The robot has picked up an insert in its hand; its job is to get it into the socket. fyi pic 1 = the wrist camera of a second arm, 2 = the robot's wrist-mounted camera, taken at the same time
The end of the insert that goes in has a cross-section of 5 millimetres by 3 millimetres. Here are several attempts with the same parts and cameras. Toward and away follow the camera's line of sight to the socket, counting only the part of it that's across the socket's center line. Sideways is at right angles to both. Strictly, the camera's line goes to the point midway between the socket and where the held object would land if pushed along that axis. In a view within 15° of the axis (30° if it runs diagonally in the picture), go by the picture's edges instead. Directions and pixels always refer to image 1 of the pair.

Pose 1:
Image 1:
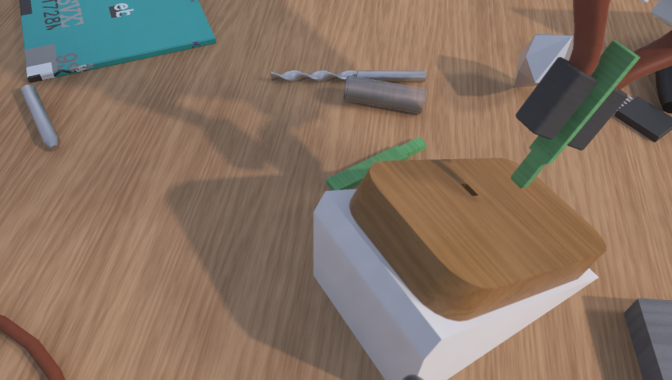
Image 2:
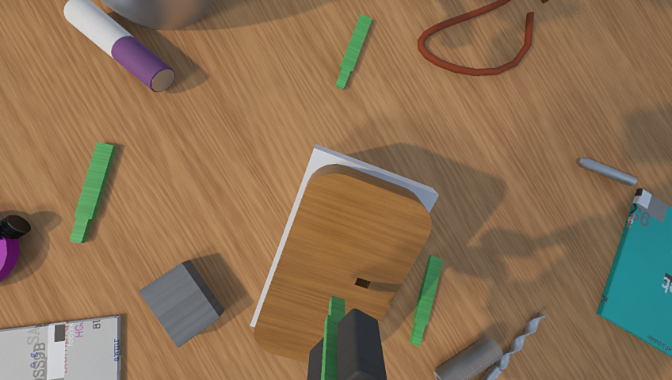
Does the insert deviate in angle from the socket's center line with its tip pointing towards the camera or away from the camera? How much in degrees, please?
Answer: away, 5.7°
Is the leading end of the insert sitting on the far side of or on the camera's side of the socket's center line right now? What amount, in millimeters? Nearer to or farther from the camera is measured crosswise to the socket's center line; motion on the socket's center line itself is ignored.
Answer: camera's side, 2 mm
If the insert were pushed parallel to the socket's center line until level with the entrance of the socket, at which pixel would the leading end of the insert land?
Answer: (495, 211)
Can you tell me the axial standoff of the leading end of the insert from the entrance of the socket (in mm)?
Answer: 12 mm

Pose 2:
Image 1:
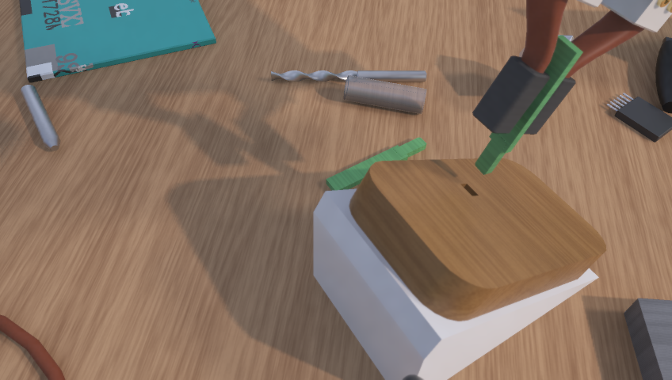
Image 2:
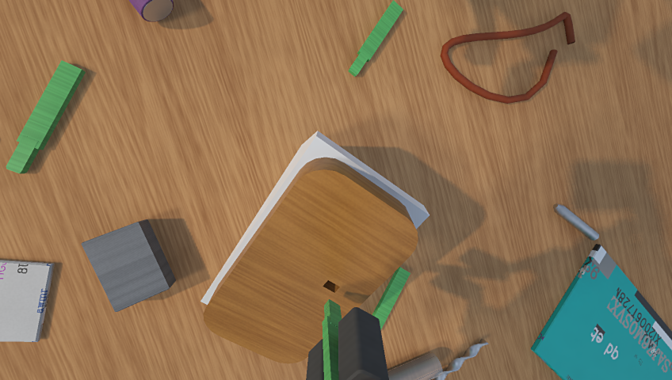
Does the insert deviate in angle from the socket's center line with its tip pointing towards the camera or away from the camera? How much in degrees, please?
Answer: away, 13.9°
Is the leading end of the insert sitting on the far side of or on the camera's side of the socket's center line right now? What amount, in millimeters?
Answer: far side, 2 mm
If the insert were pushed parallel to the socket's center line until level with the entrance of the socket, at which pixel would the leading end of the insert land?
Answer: (469, 187)
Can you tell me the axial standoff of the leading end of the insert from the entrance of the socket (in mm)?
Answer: 7 mm

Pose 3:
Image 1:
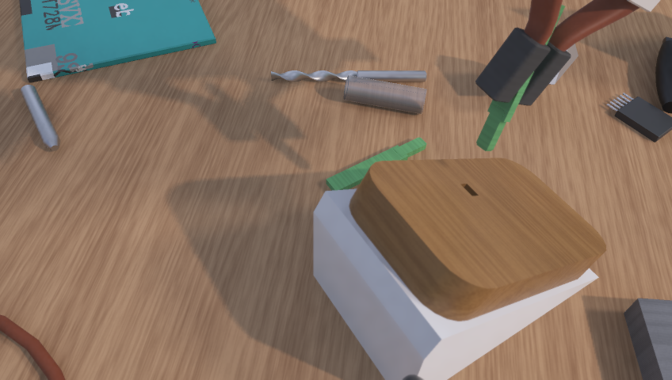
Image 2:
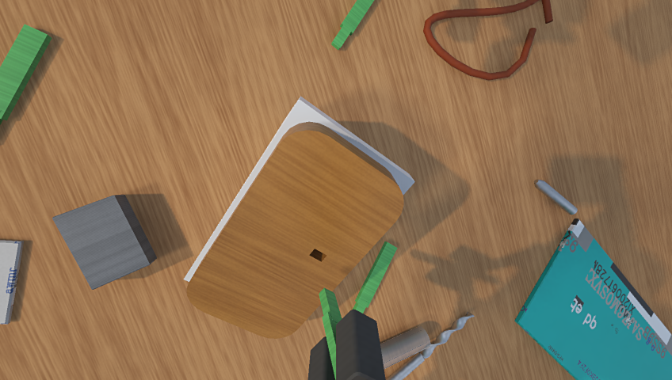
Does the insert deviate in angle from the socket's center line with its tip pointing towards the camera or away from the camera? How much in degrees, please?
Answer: towards, 0.3°
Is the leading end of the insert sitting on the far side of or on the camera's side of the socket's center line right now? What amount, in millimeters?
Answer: far side, 7 mm
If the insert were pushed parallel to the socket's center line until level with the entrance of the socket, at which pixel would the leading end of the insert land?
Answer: (463, 175)
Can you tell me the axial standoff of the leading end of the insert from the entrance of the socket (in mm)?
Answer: 12 mm
